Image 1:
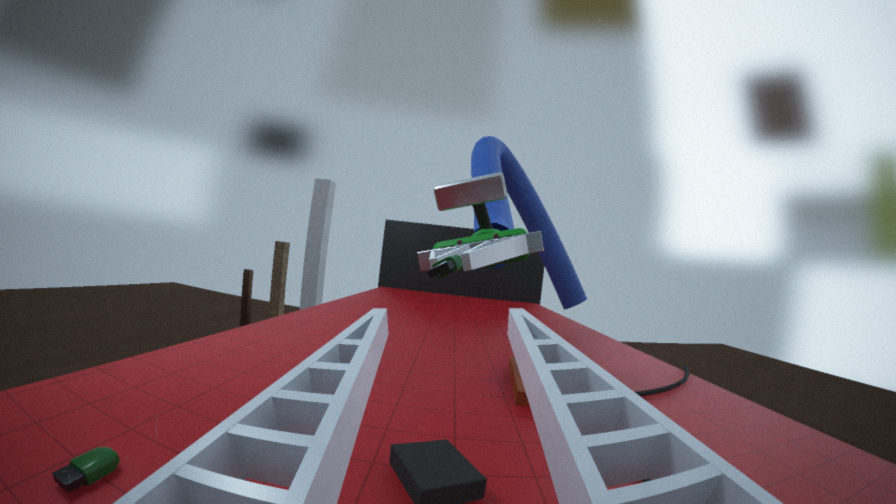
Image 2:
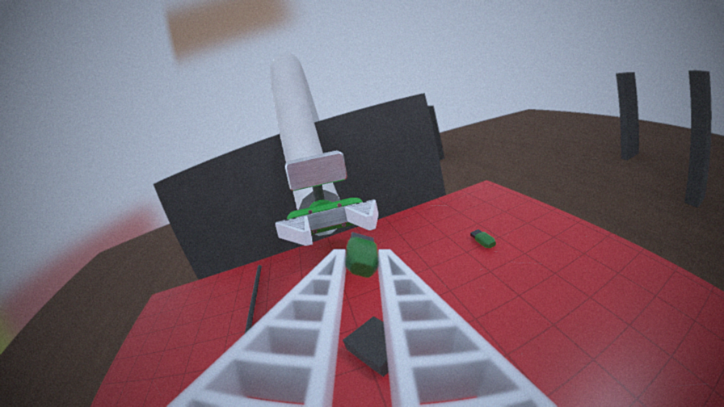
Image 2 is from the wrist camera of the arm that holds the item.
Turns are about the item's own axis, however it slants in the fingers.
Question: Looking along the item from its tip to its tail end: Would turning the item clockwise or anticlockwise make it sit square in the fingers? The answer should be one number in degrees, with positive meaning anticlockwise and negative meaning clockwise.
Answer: -16
